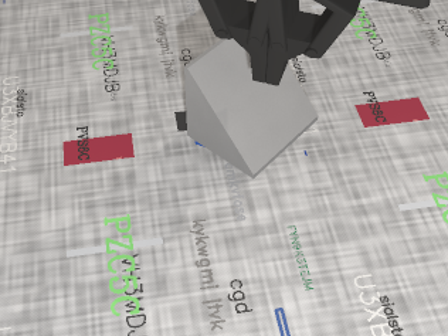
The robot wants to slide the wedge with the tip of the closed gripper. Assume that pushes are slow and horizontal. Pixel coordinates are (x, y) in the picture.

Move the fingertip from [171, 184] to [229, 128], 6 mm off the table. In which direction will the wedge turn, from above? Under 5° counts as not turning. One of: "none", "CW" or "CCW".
none
